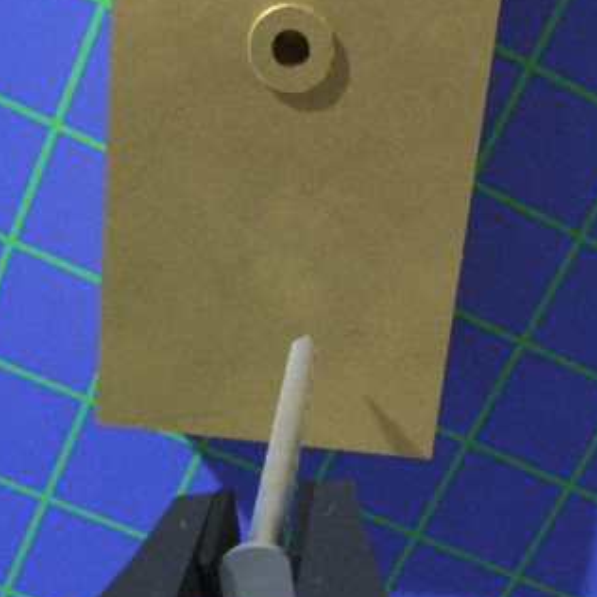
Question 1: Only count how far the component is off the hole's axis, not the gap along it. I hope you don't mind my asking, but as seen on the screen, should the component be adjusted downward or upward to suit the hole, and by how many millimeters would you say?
Upward, 39.5 mm
